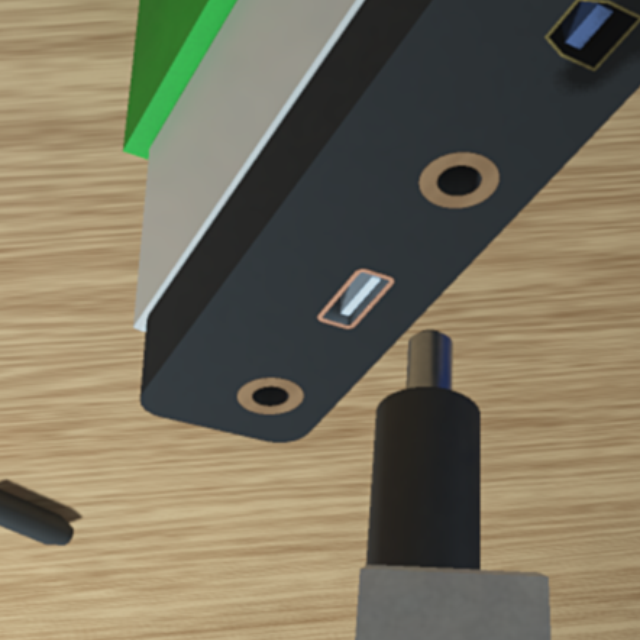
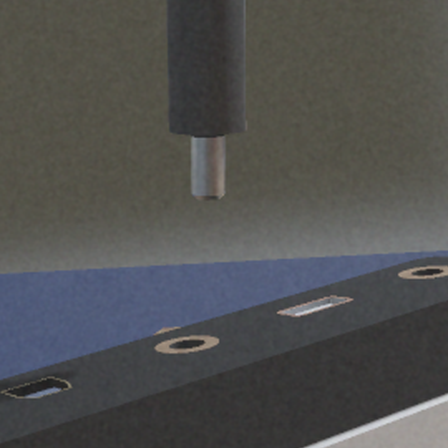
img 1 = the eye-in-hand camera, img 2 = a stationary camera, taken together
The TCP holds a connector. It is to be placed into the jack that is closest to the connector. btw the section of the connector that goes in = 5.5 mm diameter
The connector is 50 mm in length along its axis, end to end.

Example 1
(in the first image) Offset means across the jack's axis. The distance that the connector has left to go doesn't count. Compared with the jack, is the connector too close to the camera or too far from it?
Too far

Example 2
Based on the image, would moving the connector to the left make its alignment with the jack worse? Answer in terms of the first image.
Yes

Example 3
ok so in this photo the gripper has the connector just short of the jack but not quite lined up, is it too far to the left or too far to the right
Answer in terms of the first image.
too far to the left

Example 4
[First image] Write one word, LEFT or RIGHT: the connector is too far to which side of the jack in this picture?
LEFT

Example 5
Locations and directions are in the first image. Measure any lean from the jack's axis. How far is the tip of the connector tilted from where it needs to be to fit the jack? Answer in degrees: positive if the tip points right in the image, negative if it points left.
+6°

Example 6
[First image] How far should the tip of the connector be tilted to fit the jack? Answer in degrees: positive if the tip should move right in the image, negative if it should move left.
-6°

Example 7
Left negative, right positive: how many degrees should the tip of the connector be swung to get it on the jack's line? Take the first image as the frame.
-6°
